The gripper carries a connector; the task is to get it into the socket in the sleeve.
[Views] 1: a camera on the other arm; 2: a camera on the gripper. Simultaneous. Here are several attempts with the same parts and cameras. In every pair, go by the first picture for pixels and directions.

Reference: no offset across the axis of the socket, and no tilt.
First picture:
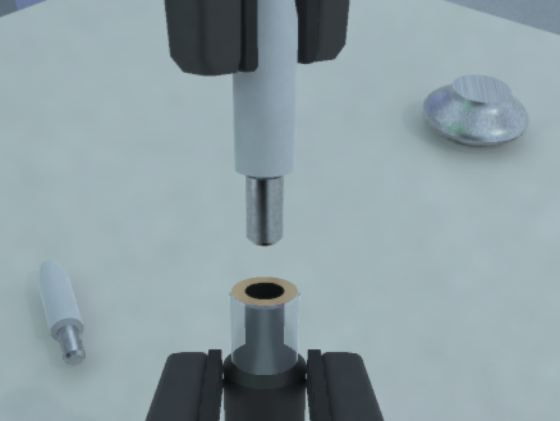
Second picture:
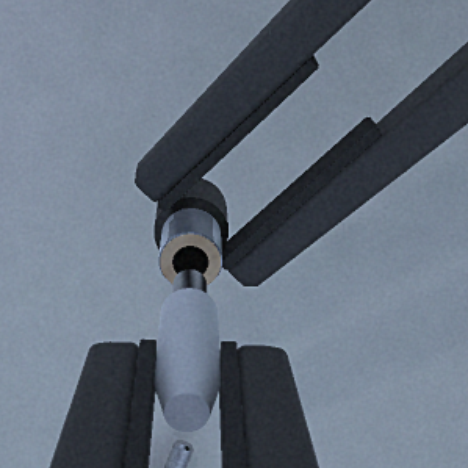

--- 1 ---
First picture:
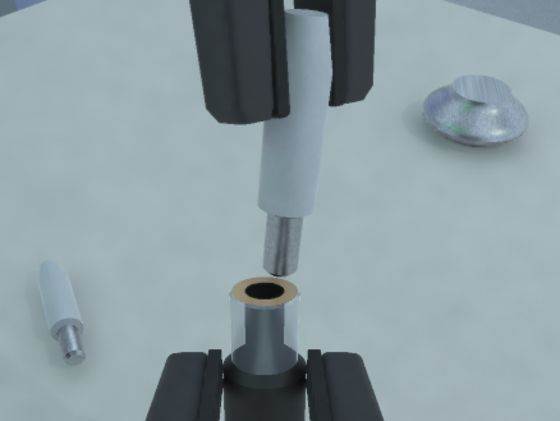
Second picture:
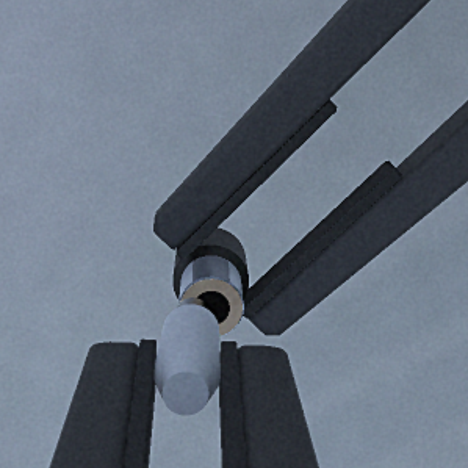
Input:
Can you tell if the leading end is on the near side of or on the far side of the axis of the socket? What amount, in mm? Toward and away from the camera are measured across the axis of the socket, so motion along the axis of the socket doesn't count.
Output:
Far side, 2.0 mm

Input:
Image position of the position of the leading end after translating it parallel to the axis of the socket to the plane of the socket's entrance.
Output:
(279, 285)

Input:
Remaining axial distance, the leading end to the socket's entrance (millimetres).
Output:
2.4 mm

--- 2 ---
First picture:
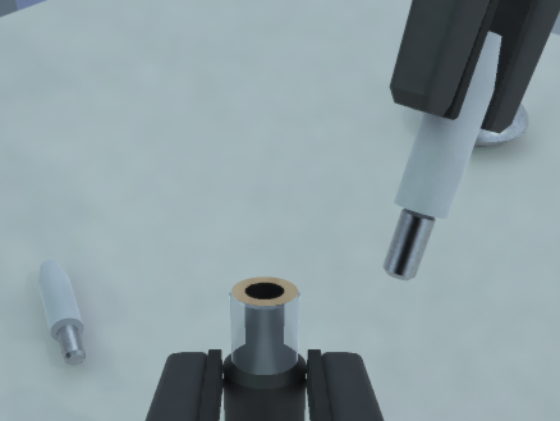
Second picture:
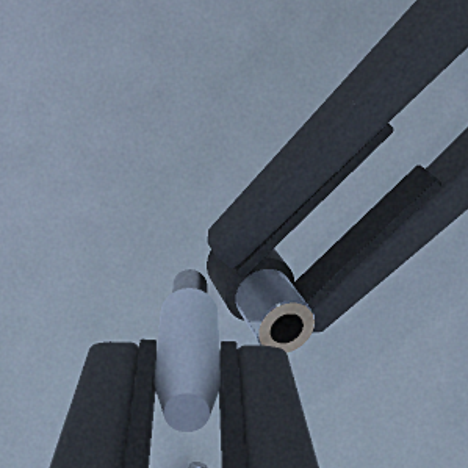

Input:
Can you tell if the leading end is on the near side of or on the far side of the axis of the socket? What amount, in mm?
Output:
Far side, 6.3 mm

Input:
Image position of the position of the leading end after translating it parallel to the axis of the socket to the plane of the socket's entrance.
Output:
(397, 280)

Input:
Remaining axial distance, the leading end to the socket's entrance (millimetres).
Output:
0.7 mm

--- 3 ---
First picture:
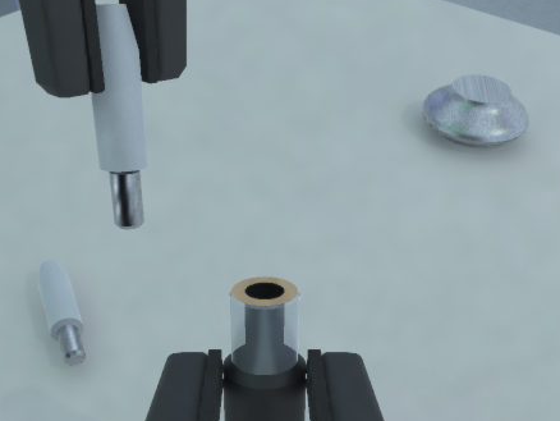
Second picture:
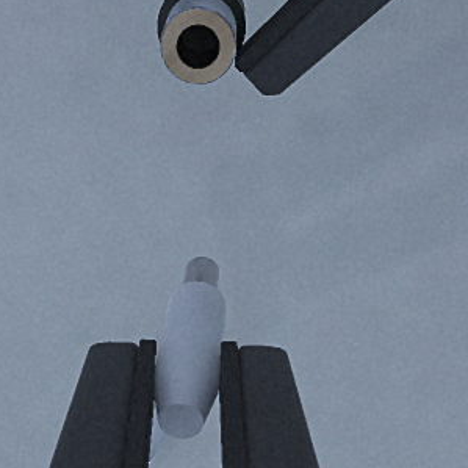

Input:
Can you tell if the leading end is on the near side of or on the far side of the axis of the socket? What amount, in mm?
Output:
Far side, 26.5 mm

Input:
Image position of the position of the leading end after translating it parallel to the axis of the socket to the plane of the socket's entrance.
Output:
(130, 235)

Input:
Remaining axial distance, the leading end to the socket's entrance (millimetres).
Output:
1.8 mm

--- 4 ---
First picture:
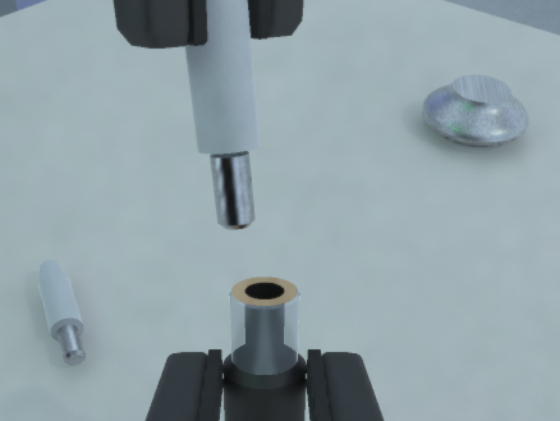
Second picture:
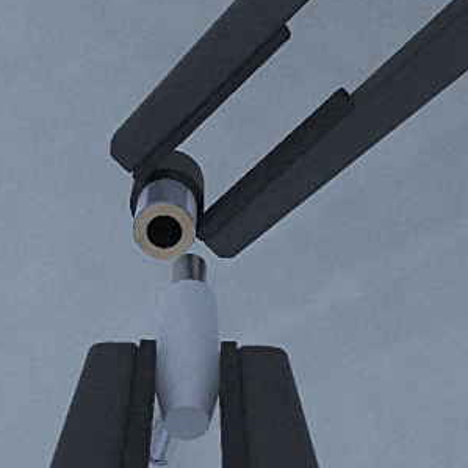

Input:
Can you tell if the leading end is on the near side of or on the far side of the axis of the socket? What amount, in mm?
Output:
Near side, 2.3 mm

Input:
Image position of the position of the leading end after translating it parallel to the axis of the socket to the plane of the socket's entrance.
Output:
(238, 297)

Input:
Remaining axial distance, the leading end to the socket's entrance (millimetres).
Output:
11.5 mm

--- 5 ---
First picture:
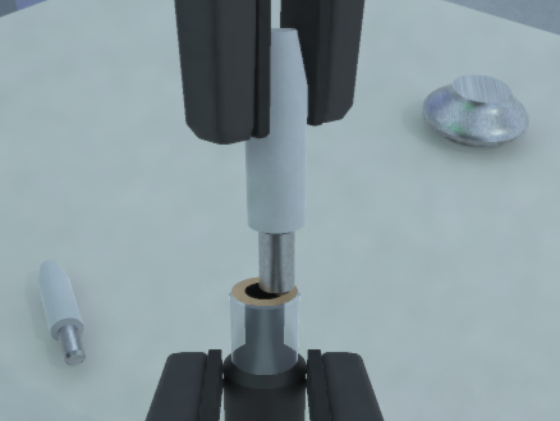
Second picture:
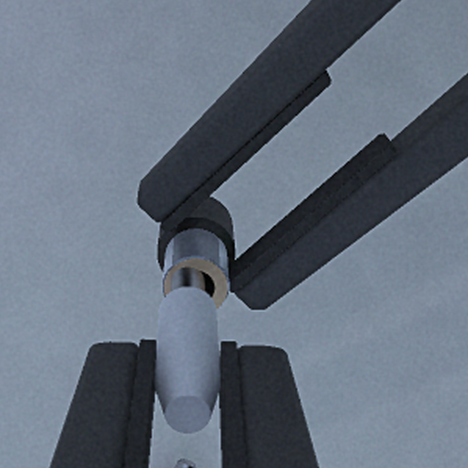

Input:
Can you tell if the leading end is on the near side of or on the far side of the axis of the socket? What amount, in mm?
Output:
Near side, 0.1 mm

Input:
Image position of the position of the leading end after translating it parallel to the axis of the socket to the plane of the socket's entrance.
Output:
(277, 291)

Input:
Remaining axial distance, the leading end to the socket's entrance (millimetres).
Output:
0.2 mm
